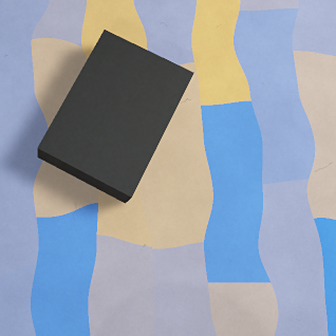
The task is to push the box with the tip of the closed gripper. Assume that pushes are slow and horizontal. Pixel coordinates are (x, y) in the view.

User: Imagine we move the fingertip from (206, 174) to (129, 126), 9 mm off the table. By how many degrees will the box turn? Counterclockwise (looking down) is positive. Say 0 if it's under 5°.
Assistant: 0
